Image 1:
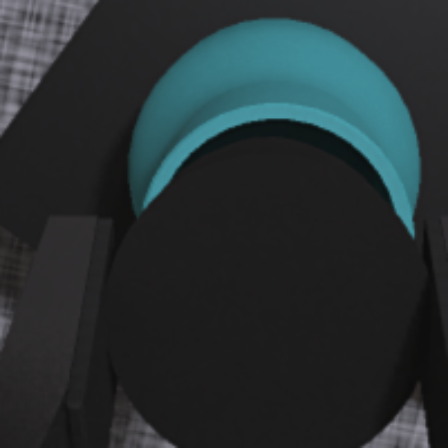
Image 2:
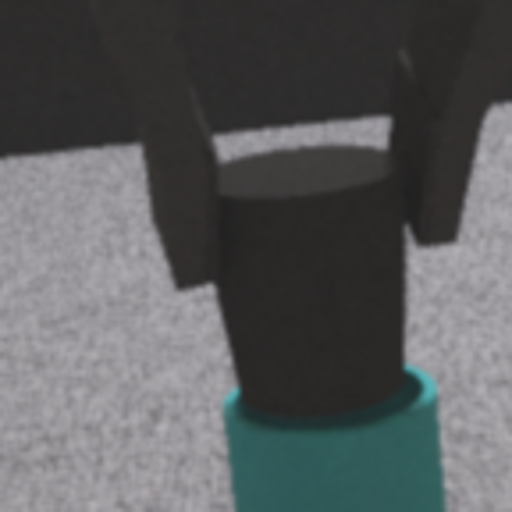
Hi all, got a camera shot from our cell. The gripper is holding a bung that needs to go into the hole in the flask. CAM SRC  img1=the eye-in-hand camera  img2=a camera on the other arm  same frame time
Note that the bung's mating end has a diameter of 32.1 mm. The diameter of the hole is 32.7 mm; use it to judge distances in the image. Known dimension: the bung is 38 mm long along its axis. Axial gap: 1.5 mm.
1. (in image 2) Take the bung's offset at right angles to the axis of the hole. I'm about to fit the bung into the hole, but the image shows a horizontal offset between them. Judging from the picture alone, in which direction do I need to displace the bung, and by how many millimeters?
Right, 1 mm.
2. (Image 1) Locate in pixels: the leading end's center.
[268, 242]
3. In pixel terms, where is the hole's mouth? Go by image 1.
[276, 240]
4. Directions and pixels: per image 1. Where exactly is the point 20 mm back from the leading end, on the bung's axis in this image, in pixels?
[268, 277]
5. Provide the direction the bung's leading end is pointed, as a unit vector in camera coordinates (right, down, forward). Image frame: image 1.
[0.00, -0.10, 0.99]
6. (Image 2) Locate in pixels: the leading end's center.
[322, 386]
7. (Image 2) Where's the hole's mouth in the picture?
[328, 394]
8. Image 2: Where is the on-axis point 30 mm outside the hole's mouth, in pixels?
[311, 223]
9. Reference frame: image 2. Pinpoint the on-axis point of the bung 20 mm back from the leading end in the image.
[310, 273]
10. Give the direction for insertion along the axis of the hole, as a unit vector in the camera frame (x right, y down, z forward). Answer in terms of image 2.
[0.10, 0.93, 0.34]
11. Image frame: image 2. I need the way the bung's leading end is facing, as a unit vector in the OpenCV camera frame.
[0.10, 0.93, 0.34]
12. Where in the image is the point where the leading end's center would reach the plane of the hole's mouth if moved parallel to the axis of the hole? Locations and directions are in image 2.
[322, 395]
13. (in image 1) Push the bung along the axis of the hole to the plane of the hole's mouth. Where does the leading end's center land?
[268, 240]
